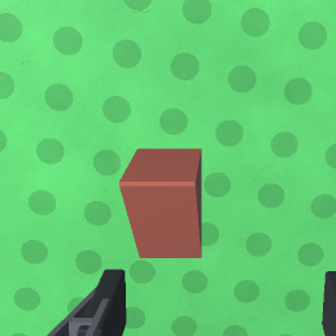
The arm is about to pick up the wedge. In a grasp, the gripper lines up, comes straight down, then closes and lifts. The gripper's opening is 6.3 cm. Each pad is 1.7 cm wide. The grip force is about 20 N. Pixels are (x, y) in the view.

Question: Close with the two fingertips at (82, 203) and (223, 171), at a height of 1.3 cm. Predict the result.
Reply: It's held firmly, and lifts cleanly.
